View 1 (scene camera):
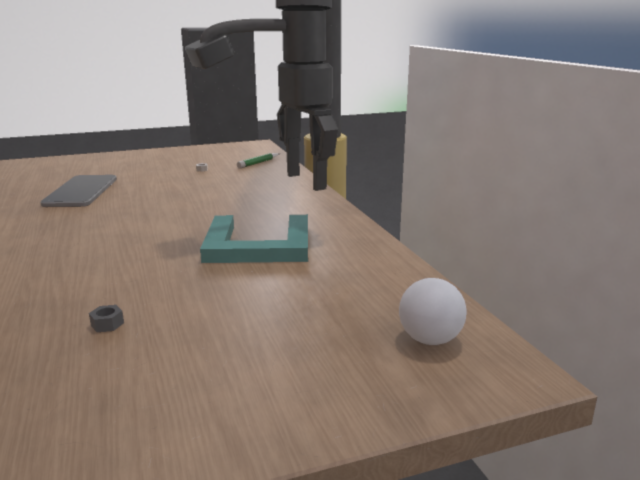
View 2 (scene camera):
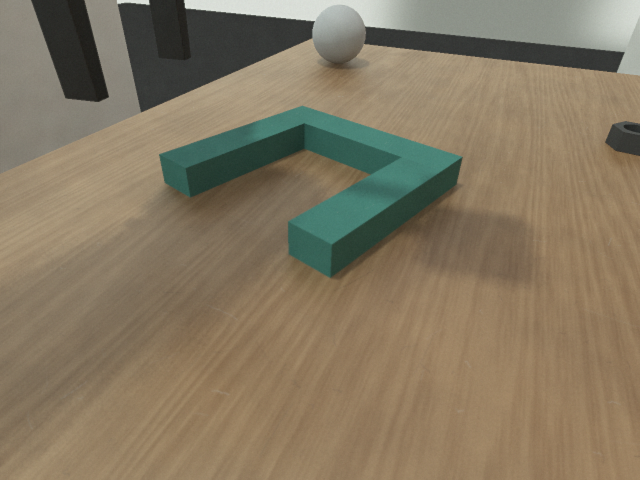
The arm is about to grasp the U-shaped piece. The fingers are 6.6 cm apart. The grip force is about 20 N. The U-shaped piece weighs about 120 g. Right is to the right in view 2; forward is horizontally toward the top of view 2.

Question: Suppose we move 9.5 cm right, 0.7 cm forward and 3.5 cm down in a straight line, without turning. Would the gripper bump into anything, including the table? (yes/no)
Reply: no
